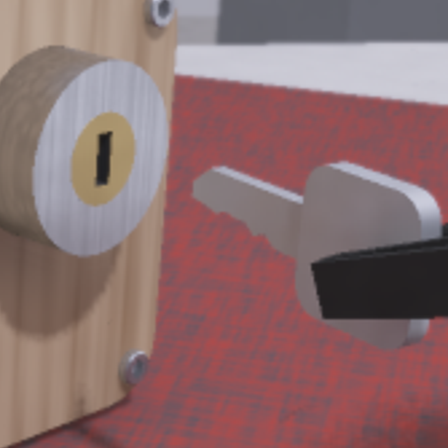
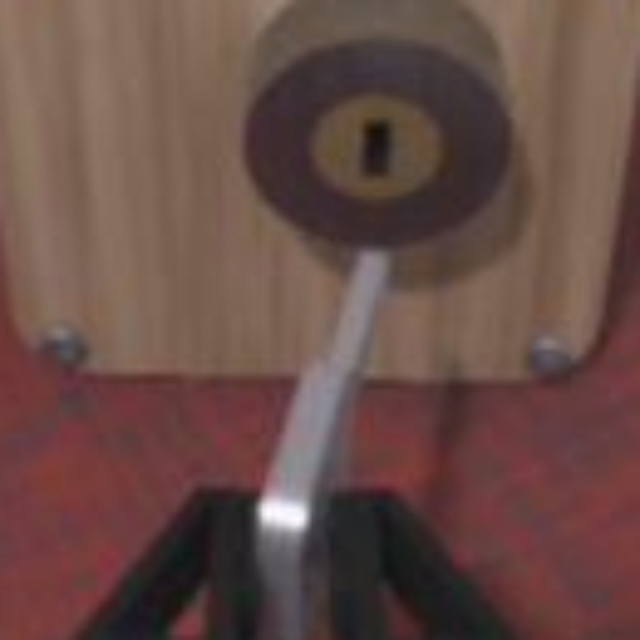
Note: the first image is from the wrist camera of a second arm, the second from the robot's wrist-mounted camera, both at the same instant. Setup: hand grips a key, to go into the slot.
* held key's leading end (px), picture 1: (199, 187)
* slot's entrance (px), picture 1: (103, 159)
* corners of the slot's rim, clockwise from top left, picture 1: (98, 133), (111, 131), (108, 183), (94, 187)
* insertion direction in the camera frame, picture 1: [-0.77, -0.25, 0.59]
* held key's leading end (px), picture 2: (379, 261)
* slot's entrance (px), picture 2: (376, 148)
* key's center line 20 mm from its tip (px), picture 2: (332, 420)
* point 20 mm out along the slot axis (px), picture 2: (378, 287)
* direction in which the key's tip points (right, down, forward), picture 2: [0.23, -0.63, 0.74]
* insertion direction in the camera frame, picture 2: [0.03, -0.65, 0.76]
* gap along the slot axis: 16.4 mm
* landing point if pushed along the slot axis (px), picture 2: (377, 149)
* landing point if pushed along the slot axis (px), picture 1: (103, 159)

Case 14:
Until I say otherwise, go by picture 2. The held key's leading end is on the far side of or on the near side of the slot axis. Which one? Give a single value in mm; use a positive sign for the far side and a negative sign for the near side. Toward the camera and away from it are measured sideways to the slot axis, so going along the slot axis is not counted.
0.1

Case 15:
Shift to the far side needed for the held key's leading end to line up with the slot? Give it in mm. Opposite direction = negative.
-0.1

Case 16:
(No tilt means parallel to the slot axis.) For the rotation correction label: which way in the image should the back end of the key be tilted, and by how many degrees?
Right, 12°

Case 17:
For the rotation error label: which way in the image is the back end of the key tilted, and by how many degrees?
Left, 12°

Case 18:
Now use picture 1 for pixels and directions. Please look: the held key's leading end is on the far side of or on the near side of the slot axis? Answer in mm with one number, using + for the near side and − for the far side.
-0.1
